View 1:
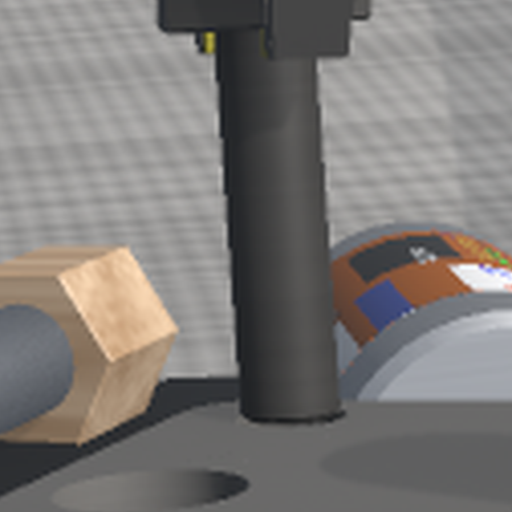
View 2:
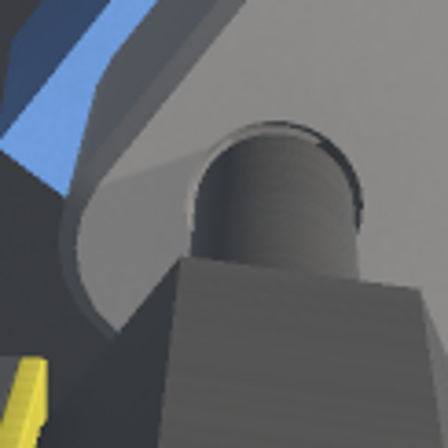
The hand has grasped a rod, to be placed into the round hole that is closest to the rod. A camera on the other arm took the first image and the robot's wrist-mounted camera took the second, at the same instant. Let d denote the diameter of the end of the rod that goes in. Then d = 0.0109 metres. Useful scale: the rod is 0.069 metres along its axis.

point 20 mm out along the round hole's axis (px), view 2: (272, 309)
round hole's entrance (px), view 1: (290, 417)
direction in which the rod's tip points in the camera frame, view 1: [0.08, 0.99, 0.09]
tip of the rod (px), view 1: (290, 416)
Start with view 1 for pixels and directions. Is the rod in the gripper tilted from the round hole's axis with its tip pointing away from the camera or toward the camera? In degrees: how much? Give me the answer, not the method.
0°
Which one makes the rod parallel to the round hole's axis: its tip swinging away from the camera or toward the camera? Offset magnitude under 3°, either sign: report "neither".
neither
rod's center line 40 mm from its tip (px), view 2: (271, 443)
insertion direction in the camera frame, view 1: [0.07, 0.99, 0.09]
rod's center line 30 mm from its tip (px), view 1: (271, 141)
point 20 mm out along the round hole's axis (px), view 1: (278, 234)
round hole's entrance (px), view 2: (274, 206)
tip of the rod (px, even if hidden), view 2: (274, 206)
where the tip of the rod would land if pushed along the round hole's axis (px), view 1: (291, 417)
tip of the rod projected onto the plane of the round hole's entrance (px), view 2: (274, 205)
